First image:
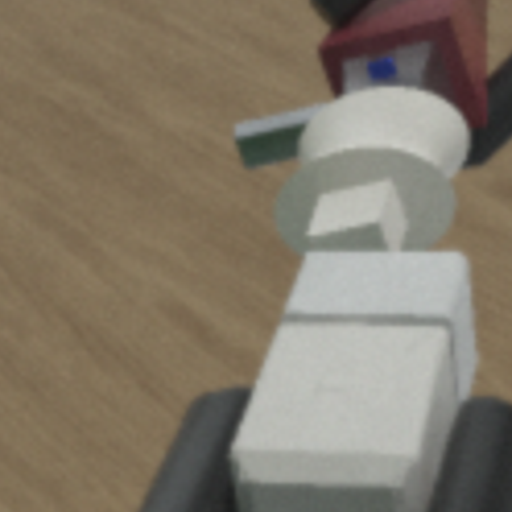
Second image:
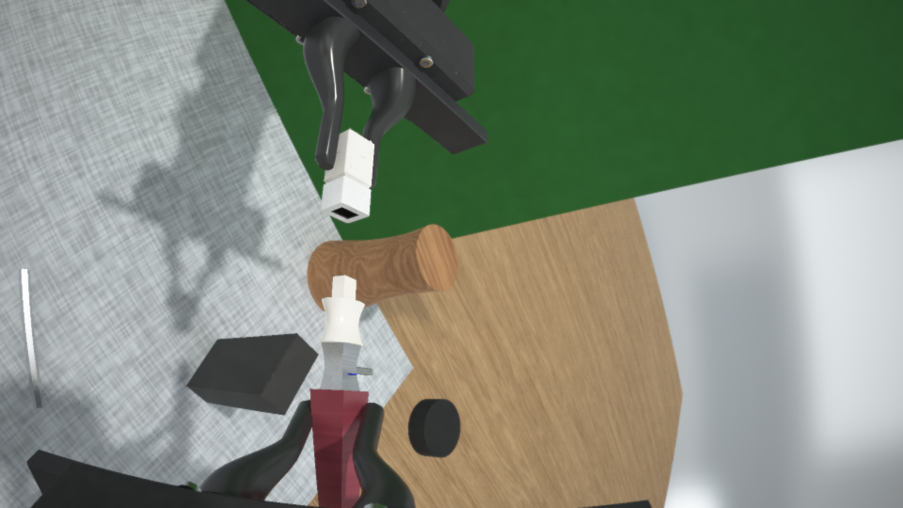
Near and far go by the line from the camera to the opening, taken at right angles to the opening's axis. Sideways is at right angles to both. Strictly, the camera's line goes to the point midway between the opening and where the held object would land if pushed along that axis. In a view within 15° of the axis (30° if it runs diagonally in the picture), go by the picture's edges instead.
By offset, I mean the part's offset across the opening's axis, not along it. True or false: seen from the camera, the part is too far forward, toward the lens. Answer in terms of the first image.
False

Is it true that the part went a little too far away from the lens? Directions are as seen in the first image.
Yes

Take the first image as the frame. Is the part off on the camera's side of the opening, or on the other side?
the other side

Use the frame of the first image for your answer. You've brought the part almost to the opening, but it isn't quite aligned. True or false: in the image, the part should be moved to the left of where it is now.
False

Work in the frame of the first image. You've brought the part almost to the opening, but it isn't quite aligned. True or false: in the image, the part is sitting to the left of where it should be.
True

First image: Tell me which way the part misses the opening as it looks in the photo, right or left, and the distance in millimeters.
Left, 3.9 millimeters

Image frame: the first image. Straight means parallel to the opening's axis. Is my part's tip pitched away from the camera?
No.
